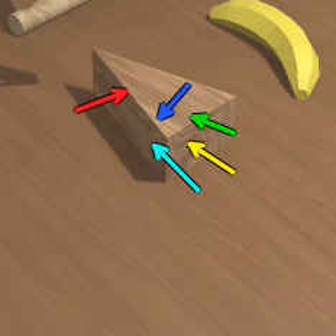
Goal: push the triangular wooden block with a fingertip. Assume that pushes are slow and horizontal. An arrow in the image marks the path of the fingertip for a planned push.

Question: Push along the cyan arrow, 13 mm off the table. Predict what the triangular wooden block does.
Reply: It slides, and turns clockwise by about 25° (seen from above).
